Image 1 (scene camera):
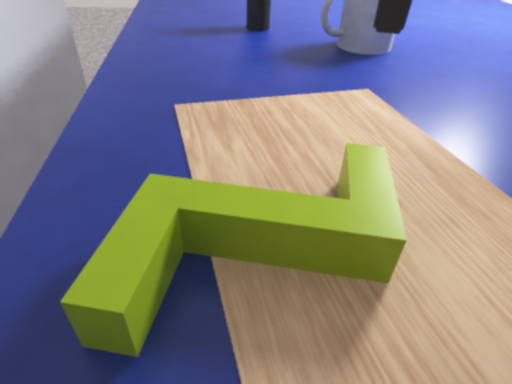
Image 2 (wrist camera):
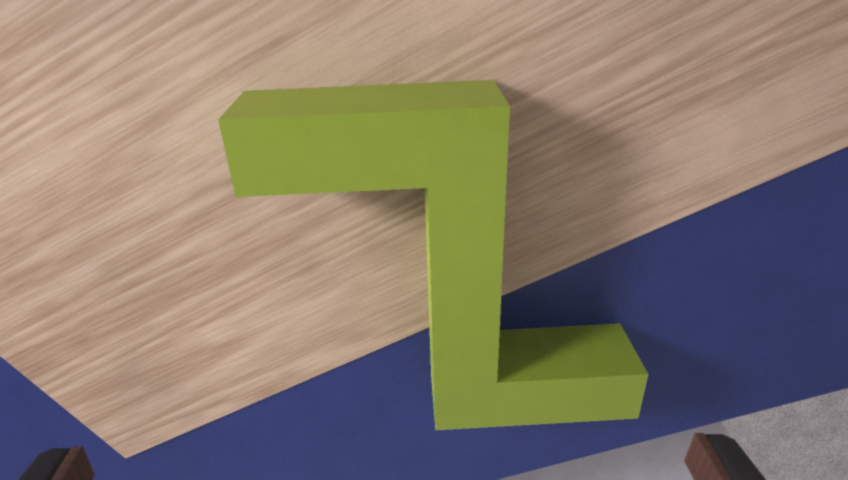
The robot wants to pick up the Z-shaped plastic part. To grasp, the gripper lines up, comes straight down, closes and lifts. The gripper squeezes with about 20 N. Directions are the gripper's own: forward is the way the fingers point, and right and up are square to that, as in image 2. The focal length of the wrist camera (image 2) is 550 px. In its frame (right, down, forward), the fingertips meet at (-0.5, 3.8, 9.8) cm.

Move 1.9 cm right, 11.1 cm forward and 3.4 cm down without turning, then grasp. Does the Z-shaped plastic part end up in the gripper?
Yes
